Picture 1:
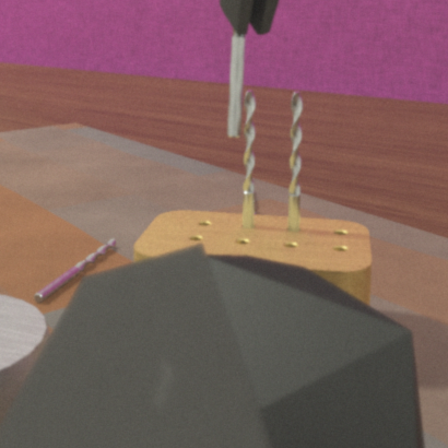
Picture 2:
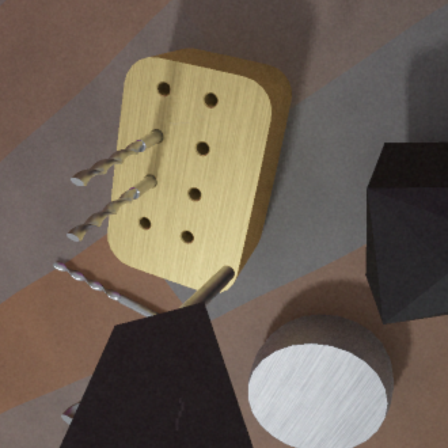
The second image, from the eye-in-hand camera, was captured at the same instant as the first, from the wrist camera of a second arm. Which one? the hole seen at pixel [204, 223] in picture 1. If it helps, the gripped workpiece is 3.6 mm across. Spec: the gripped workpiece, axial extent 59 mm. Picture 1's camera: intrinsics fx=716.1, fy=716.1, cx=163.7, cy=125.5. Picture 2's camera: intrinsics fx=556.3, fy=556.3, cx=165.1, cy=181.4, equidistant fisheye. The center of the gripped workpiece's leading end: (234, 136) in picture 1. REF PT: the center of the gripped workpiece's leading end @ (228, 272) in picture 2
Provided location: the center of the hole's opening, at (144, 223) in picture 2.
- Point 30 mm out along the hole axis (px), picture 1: (204, 133)
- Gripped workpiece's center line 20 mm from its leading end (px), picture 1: (237, 60)
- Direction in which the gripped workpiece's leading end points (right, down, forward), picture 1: [-0.04, 0.99, 0.10]
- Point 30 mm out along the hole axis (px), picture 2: (97, 264)
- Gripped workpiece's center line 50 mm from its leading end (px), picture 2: (103, 392)
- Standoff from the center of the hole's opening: 36.9 mm
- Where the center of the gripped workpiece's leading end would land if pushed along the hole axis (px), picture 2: (266, 214)
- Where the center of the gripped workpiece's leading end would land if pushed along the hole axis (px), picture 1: (233, 269)
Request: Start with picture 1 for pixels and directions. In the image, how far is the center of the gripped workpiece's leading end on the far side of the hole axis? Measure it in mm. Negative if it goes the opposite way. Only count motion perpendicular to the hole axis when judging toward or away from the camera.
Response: -38.6
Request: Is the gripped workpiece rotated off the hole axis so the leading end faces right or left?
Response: Left
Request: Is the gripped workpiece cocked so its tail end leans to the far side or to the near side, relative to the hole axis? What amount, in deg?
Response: Far side, 5°
